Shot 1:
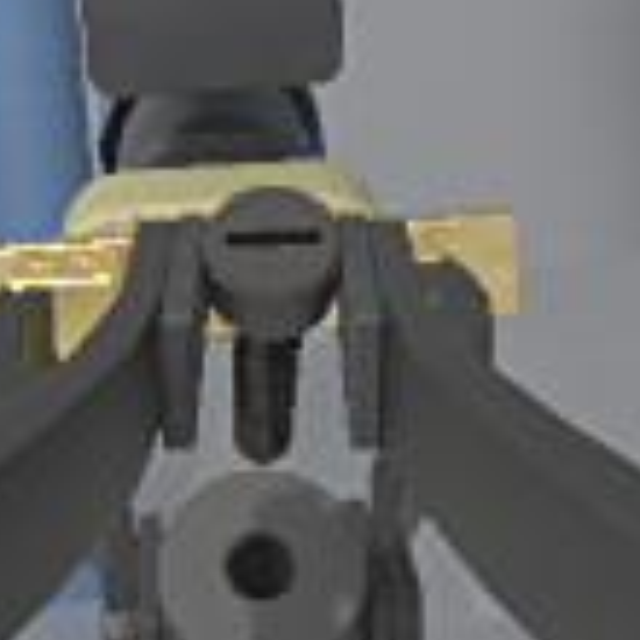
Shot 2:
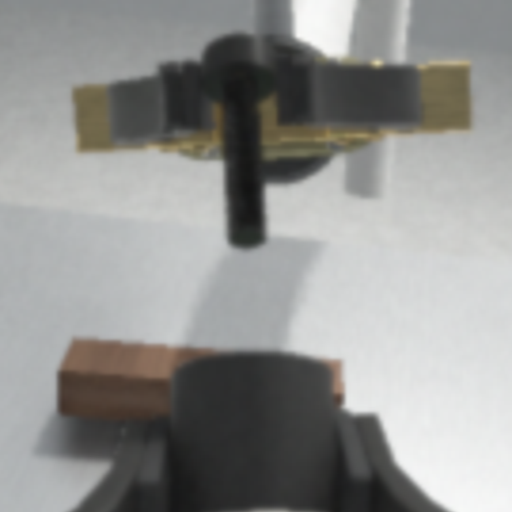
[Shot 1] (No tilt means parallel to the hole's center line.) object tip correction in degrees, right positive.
2
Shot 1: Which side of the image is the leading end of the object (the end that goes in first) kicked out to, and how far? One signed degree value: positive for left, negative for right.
2°
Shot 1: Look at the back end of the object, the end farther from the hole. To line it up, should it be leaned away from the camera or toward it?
Away
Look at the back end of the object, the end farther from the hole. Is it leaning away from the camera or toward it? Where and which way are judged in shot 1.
Toward it
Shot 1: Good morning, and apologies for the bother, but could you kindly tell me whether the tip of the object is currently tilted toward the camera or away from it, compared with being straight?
Away
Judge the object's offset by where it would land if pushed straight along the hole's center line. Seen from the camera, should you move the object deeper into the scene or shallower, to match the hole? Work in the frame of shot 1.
Shallower
